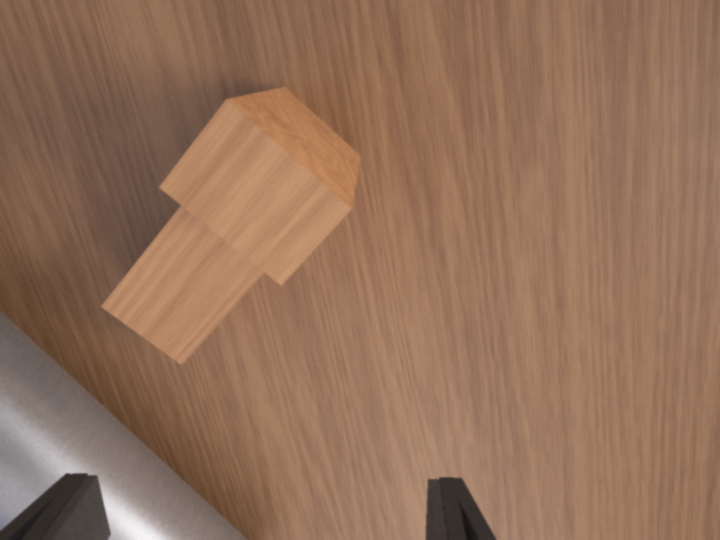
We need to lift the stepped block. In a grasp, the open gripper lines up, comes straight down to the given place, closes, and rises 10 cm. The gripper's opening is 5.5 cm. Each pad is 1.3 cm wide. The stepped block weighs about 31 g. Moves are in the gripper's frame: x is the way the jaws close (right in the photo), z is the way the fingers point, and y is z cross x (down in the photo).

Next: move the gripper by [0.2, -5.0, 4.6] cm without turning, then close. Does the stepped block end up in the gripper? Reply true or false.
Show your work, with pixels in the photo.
Open fingertips: [170, 165] and [423, 163]
Their height above the table: 2.8 cm
Way in: clear.
The fingers overlap it by 2.9 cm from their tips.
Width at the pads: 3.1 cm
Once gripped, the pads press on it head-on.
Weight: about 31 g
Center of mass: [245, 213], 1.7 cm horizontally from the middle of where it's gripped
The pads can hold that.
Answer: true
